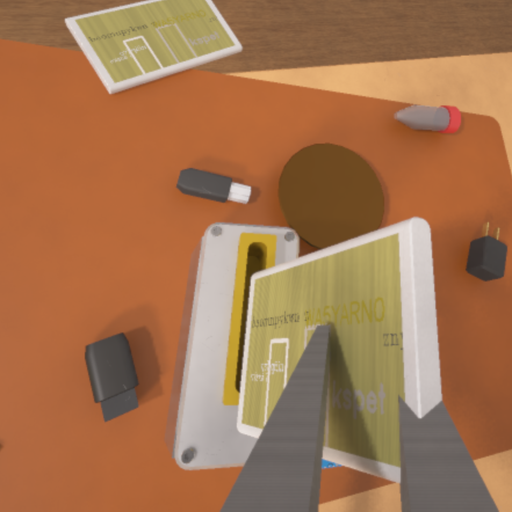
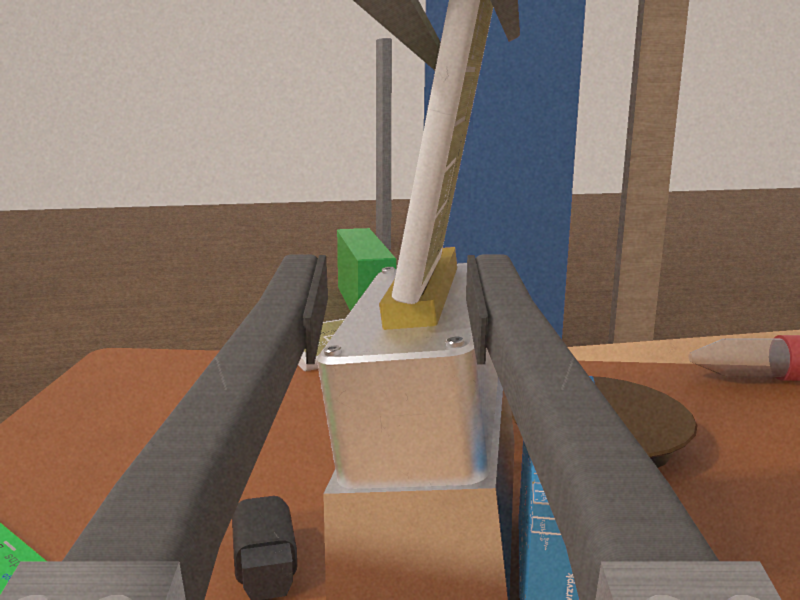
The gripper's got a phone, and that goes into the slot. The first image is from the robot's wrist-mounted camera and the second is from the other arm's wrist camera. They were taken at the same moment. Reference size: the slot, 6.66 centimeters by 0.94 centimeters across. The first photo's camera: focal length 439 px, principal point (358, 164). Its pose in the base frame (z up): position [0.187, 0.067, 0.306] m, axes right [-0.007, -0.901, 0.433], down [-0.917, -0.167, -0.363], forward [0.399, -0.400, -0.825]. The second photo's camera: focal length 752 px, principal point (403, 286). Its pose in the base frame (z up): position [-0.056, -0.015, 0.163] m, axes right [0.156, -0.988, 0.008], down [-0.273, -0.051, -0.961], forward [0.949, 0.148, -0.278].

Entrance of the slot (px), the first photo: (252, 312)
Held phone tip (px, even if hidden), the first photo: (252, 347)
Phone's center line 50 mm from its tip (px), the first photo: (309, 344)
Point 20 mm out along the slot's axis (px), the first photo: (256, 308)
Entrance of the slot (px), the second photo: (421, 272)
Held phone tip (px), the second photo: (418, 275)
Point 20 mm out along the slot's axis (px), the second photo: (414, 217)
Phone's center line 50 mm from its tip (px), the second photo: (448, 129)
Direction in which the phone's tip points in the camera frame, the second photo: [-0.19, 0.94, 0.30]
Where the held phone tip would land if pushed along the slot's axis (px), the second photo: (419, 282)
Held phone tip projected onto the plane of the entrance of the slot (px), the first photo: (252, 347)
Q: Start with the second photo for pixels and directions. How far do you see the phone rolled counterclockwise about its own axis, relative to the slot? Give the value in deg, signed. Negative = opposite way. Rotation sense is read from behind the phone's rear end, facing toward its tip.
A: -1
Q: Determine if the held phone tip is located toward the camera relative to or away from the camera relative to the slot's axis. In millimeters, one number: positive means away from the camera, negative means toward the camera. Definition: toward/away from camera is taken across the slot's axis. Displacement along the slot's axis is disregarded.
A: -14.8
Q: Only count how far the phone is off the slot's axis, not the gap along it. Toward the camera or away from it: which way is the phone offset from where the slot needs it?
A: Toward
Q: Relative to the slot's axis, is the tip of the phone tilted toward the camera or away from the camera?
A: Away
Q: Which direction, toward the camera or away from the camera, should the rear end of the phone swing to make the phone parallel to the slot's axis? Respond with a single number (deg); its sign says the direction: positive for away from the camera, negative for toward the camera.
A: 3
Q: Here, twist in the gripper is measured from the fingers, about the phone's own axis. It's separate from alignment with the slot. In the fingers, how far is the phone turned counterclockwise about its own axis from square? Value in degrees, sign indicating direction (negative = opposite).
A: 0
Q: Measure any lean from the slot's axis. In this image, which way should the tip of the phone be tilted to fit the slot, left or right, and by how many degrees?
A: Right, 18 degrees
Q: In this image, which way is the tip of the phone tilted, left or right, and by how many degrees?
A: Left, 18 degrees
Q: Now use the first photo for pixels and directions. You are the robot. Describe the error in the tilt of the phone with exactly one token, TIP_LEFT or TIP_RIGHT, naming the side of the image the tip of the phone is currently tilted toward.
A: TIP_LEFT
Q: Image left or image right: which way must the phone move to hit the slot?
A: Image left
